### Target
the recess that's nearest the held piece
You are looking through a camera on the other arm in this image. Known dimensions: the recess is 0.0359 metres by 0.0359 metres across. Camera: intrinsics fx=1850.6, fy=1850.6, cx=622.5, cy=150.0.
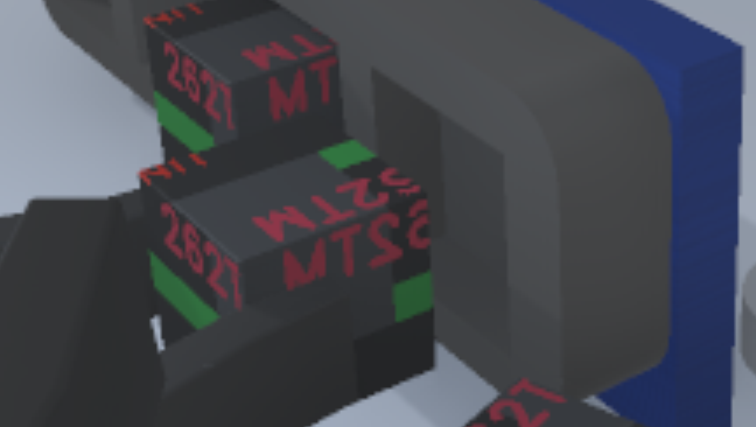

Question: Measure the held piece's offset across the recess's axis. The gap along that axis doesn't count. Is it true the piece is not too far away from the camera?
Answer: No

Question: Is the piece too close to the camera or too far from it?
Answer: Too far
